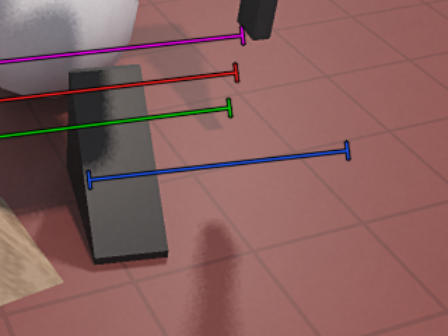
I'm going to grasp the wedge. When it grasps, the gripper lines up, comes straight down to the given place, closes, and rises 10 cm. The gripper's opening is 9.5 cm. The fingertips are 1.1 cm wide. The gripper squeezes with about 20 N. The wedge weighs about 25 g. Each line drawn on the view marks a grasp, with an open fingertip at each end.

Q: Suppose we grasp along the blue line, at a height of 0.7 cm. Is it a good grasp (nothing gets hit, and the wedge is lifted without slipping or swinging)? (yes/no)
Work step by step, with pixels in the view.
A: Open fingertips: (89, 179) and (347, 150)
Way in: a finger hits the wedge at (85, 103).
Answer: no
